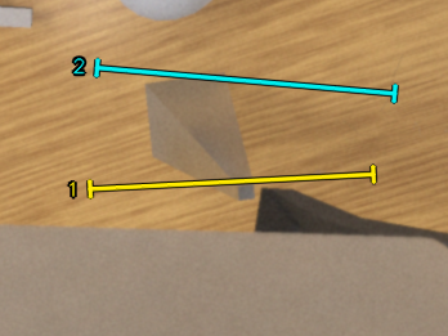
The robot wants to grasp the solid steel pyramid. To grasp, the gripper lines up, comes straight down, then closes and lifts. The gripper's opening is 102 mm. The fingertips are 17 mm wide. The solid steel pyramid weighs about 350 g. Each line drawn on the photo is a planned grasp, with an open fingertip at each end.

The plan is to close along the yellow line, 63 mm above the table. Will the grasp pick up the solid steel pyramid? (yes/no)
yes
